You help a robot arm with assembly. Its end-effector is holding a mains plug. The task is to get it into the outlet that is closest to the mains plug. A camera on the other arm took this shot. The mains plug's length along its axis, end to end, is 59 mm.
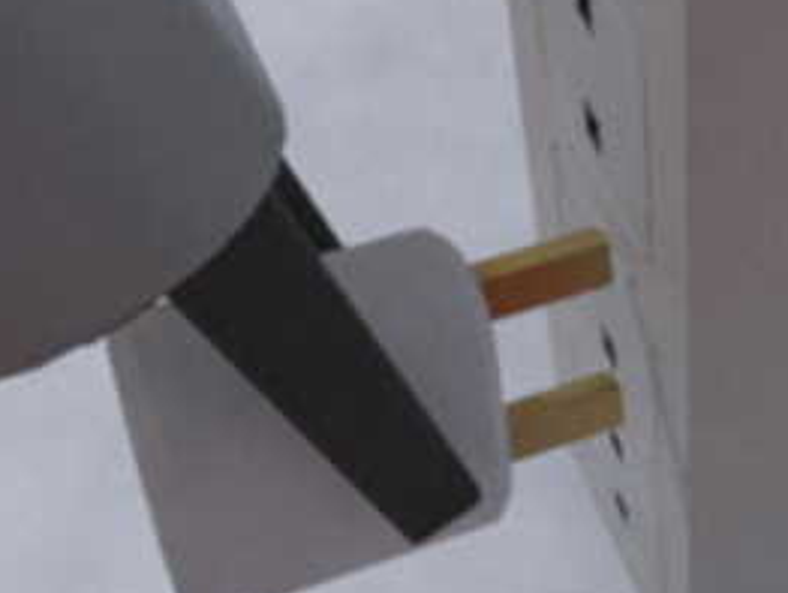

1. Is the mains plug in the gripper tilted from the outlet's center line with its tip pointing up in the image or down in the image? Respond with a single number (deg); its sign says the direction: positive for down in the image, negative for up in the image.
4
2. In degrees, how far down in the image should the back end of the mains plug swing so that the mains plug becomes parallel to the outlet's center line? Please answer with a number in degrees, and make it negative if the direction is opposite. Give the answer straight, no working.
4
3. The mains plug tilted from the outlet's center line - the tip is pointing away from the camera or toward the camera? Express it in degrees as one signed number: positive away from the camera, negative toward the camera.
7
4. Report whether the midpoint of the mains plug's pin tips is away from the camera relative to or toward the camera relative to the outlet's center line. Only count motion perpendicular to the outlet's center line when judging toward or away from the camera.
Toward
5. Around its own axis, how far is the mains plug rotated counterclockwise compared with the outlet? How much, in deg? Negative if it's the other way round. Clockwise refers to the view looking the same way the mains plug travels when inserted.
21
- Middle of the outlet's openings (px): (606, 307)
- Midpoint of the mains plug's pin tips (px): (612, 327)
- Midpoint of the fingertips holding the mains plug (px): (410, 438)
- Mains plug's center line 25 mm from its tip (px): (423, 388)
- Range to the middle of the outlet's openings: 24.2 cm
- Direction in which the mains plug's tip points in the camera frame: [0.91, -0.27, 0.31]
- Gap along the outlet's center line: 3.1 mm
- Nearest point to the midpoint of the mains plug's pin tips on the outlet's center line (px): (585, 315)
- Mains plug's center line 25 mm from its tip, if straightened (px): (425, 402)
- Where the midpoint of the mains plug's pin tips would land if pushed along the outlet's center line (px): (635, 318)
